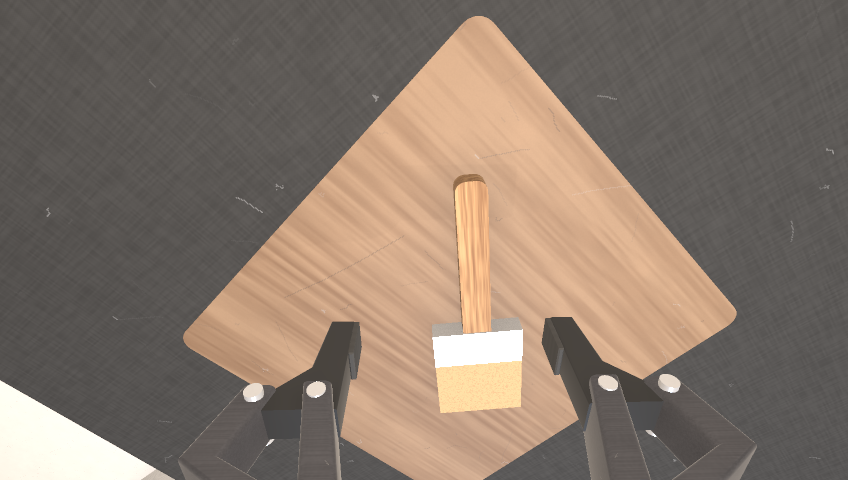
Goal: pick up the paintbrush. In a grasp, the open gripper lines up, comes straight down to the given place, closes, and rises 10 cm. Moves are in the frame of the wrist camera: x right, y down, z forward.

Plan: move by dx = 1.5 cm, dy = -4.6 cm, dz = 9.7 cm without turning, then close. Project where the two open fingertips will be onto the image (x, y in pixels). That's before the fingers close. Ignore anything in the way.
(415, 209) and (520, 207)

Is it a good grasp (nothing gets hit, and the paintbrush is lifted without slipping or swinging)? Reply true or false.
false

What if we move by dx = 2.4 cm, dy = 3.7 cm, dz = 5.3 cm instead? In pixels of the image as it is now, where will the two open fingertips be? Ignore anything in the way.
(432, 393) and (562, 390)

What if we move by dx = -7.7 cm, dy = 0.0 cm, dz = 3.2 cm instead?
(174, 315) and (321, 312)

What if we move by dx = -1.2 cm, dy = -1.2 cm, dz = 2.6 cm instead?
(340, 286) and (492, 283)

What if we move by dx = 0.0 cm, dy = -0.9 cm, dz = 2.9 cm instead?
(372, 293) and (521, 290)

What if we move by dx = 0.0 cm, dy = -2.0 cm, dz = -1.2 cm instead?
(354, 272) and (554, 268)

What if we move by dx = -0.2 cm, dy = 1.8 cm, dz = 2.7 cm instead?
(367, 365) and (519, 362)

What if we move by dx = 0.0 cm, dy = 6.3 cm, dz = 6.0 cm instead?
(380, 442) and (505, 439)
